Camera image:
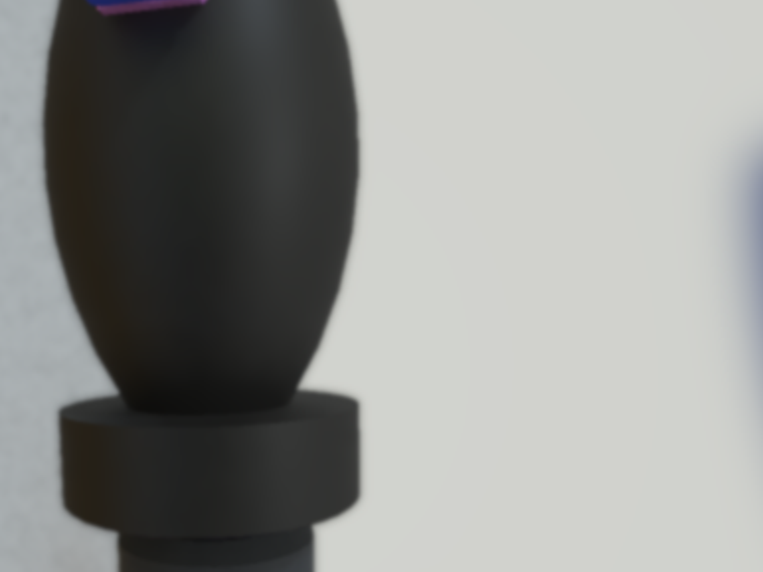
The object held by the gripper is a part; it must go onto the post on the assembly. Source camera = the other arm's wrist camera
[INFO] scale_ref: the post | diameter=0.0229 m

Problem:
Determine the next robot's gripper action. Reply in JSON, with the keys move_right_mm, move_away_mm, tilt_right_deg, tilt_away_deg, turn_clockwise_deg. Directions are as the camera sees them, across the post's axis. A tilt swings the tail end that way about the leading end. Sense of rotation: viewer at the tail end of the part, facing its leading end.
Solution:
{"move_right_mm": 0.4, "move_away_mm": 0.1, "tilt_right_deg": 0, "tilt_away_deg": 0, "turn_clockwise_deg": 0}
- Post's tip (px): (215, 514)
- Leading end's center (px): (211, 492)
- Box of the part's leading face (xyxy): [62, 460, 360, 540]
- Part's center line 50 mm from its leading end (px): (198, 46)
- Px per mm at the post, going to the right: 8.6
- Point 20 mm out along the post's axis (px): (210, 342)
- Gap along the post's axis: 3 mm
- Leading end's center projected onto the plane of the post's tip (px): (212, 514)
